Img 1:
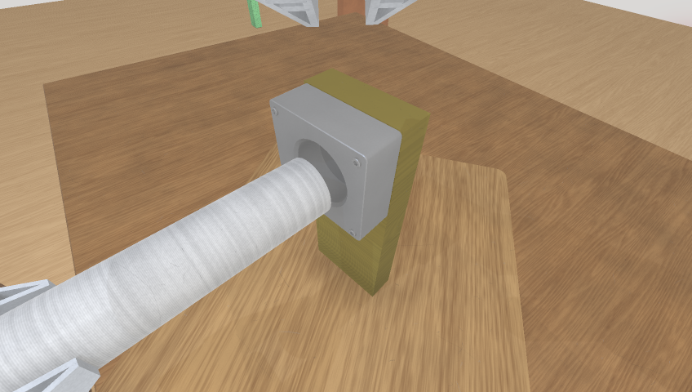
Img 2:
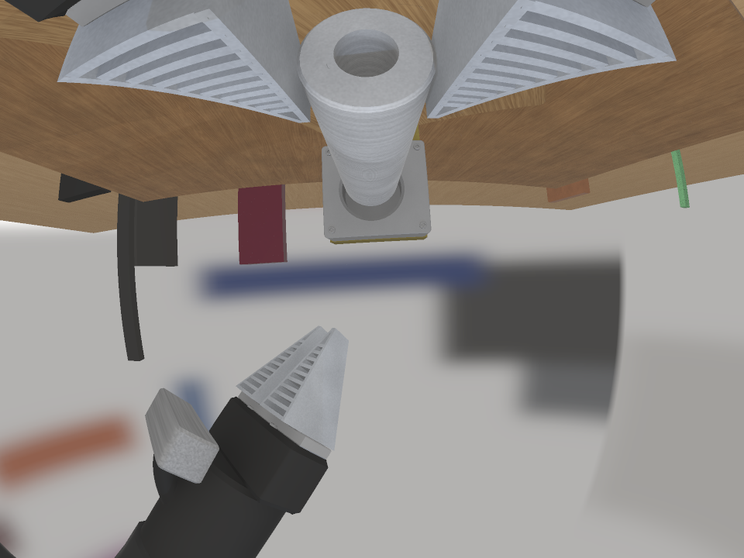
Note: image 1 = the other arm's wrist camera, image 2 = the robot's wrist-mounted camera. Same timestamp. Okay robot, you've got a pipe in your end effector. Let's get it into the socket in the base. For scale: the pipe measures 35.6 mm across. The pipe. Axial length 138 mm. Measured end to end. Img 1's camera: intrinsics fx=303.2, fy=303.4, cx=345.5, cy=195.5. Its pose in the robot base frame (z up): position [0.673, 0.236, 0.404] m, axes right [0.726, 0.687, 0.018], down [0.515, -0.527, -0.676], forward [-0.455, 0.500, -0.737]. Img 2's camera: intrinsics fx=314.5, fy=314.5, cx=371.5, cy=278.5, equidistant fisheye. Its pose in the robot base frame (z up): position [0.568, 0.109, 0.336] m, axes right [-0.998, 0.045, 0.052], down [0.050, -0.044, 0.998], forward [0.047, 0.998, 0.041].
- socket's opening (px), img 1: (318, 174)
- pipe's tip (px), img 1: (310, 185)
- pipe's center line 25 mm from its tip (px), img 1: (274, 207)
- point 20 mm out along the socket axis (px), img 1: (292, 192)
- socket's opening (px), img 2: (371, 188)
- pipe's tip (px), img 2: (370, 180)
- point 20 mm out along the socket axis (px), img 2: (369, 180)
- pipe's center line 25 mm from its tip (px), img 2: (370, 169)
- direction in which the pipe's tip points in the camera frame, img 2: [0.00, -0.07, 1.00]
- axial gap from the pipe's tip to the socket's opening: 7.0 mm
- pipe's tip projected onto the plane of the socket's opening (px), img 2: (371, 182)
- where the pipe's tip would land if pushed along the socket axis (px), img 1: (319, 179)

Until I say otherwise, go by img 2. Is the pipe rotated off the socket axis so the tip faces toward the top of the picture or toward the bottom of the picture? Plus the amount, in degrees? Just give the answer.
1° up

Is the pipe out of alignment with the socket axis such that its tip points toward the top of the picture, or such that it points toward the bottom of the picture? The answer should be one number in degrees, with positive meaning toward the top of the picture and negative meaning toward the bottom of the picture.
1

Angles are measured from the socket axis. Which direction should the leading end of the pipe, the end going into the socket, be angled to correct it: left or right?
right

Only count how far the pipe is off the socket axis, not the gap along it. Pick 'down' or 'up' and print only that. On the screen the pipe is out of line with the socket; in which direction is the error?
up
